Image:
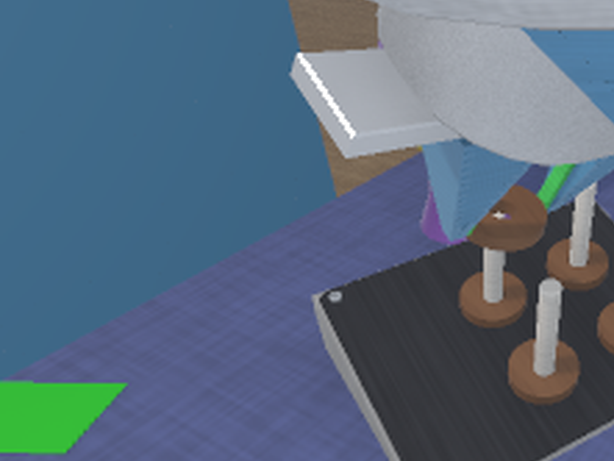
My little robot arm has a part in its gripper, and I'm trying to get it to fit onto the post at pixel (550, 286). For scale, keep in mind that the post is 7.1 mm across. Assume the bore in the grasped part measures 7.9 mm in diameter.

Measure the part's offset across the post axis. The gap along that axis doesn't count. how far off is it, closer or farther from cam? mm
closer, 2.4 mm

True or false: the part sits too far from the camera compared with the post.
False

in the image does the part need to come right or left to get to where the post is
right
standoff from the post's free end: 2.91 cm
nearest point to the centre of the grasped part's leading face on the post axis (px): (556, 218)
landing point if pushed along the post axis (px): (499, 290)
